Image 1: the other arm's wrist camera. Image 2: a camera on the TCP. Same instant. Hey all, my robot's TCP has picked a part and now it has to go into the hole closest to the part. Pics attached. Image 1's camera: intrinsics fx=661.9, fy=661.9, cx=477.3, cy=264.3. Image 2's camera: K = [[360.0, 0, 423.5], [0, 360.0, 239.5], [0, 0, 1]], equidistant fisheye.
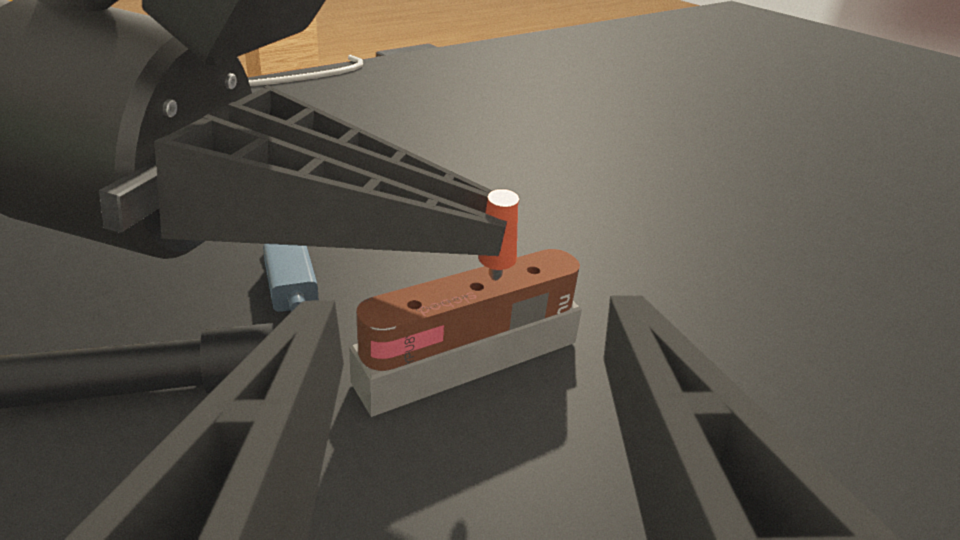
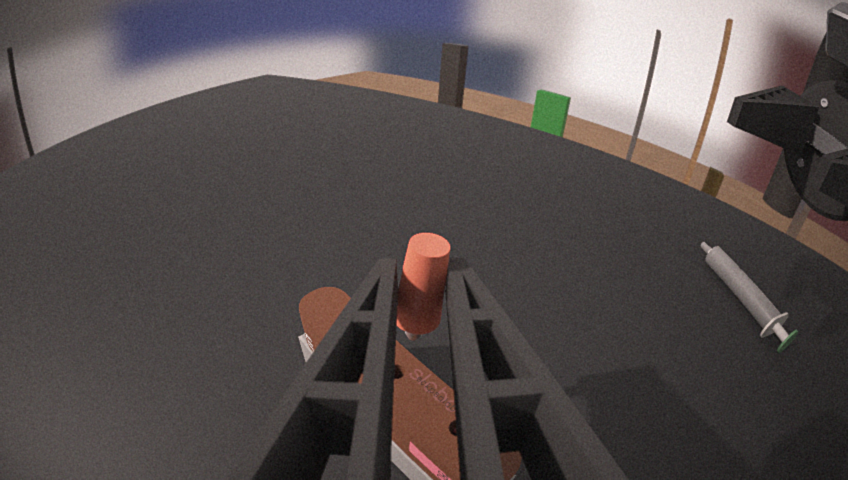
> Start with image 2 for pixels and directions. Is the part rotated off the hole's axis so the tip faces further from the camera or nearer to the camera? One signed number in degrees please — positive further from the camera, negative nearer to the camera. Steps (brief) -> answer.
Tip at (412, 336)
30 mm back along its center line: (428, 250)
If it were straight, that would be at (418, 250)
The difference has a component of 0.7 px further from the camera
At about 2.67 px/mm, that's 0.7 / 2.67 = 0.3 mm
Its rear end leans asin(0.3 / 30) = 1° that way, so its tip points nearer to the camera
=> -1
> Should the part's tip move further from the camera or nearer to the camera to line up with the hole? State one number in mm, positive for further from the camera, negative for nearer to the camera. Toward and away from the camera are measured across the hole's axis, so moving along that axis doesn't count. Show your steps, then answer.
Image 2: tip at (412, 336), hole at (395, 371)
Image 1: tip at (495, 278), hole at (476, 286)
Let g be the gap along the axis, d the offset away from image 2's camera, and s the offset to the right in image 2
s ≈ 4.4 mm
In image 2 it looks 9.9 mm out along the axis: 0.56 g + 0.83 d - 0.03 s = 9.9
In image 1 it looks 3.4 mm out along the axis: 0.81 g - 0.1 d - 0.57 s = 3.4
Solving: g = 8.1 mm, d = 6.6 mm
=> -6.6
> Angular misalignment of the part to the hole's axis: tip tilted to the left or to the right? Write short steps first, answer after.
Tip at (412, 336)
30 mm back along its center line: (428, 250)
If it were straight, that would be at (418, 250)
The difference has a component of 10.0 px to the right
At about 4.46 px/mm, that's 10.0 / 4.46 = 2.2 mm
Its rear end leans asin(2.2 / 30) = 4° that way, so its tip points to the left
=> left
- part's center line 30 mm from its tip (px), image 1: (503, 202)
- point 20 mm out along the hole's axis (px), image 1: (481, 237)
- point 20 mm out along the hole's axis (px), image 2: (396, 325)
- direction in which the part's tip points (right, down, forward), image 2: [-0.14, 0.82, 0.56]
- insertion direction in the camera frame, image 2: [-0.06, 0.82, 0.57]
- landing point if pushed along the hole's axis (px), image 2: (411, 353)
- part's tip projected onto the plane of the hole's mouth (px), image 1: (493, 297)
